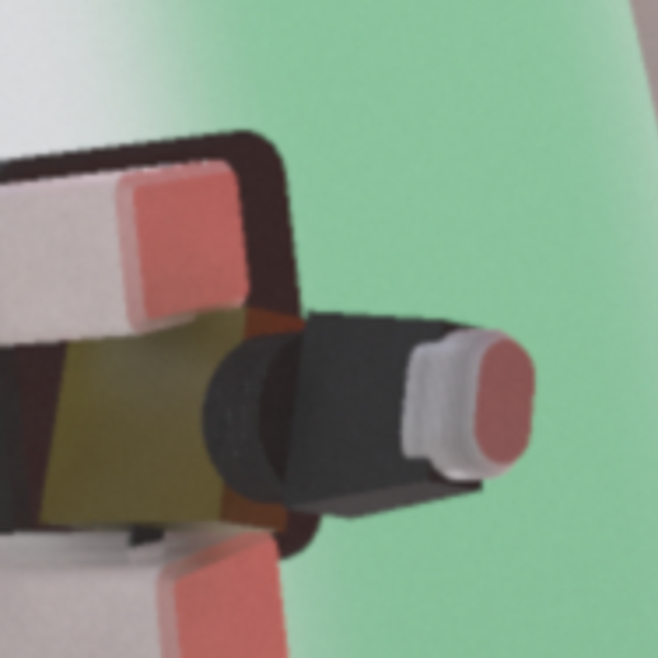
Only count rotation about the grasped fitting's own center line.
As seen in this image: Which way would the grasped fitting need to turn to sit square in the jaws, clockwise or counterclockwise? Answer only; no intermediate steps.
counterclockwise

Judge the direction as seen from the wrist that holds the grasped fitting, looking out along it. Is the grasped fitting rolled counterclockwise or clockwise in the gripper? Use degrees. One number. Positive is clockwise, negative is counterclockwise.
-18.8

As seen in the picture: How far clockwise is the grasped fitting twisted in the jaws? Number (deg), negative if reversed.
18.8

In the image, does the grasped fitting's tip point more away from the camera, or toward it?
toward
